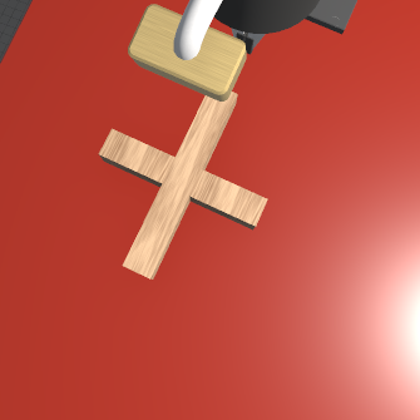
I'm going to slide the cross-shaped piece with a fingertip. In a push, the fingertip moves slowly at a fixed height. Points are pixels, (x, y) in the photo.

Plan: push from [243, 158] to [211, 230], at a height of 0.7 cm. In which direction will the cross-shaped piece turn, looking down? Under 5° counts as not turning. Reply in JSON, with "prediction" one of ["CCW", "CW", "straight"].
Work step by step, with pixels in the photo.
In the photo, it goes mostly down.
The center of mass is at [182, 179].
The push's line passes right of the center of mass.
Pushing down, right of the center of mass, turns it clockwise.
Answer: {"prediction": "CW"}
